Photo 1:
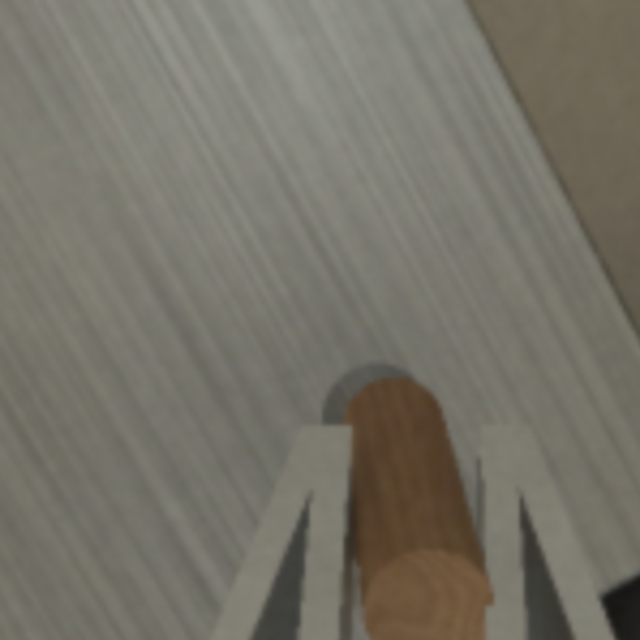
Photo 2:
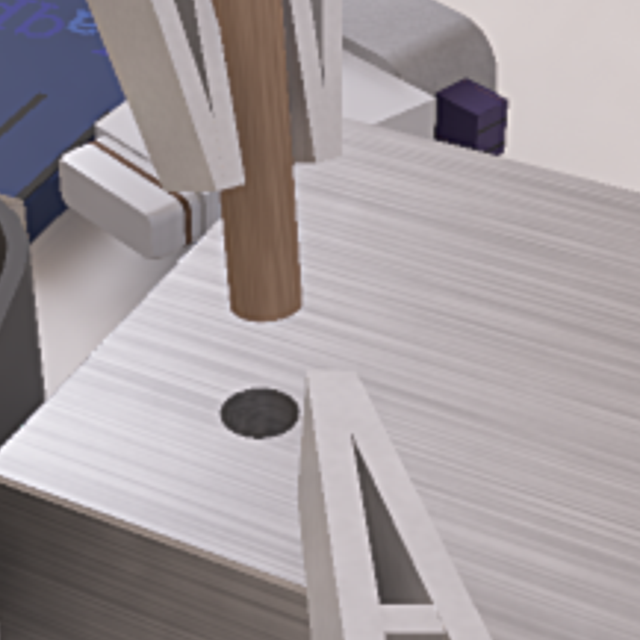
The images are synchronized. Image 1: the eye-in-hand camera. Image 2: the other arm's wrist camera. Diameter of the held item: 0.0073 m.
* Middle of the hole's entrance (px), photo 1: (376, 416)
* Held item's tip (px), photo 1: (393, 427)
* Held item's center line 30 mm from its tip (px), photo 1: (424, 585)
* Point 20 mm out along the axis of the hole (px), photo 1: (399, 459)
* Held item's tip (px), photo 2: (266, 304)
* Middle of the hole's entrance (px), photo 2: (260, 412)
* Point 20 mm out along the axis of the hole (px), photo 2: (257, 257)
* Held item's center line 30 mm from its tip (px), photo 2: (243, 18)
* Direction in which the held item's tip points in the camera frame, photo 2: [0.11, 0.84, 0.54]
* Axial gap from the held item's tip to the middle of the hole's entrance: 15 mm
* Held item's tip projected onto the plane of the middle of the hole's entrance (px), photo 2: (267, 420)
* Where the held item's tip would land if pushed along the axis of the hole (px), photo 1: (376, 397)
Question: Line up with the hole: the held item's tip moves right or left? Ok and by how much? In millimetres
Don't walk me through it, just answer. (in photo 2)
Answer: Left, 1 mm
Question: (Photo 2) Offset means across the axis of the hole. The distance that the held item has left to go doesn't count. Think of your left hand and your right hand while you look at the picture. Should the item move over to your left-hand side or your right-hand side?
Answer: It should move over to the left-hand side.
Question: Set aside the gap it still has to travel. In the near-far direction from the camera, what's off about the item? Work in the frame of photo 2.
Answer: It's too near the camera.
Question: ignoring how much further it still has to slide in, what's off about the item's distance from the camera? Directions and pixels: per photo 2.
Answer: it's too close
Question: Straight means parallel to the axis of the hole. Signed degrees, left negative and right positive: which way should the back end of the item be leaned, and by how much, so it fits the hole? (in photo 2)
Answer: +3°
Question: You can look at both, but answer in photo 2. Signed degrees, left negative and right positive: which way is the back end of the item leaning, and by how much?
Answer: -3°
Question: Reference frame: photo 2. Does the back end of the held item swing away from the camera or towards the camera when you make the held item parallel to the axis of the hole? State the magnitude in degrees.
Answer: Towards, 8°
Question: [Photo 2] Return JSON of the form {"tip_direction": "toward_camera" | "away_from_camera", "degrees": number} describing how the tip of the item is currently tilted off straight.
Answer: {"tip_direction": "toward_camera", "degrees": 8}
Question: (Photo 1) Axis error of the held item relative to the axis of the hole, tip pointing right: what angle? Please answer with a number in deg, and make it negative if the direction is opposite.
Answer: 2
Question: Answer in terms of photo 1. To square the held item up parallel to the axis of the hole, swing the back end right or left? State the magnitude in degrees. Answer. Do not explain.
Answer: Right, 2°
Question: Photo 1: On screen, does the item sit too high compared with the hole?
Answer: Yes
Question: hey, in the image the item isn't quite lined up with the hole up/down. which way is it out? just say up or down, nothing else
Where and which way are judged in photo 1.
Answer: up
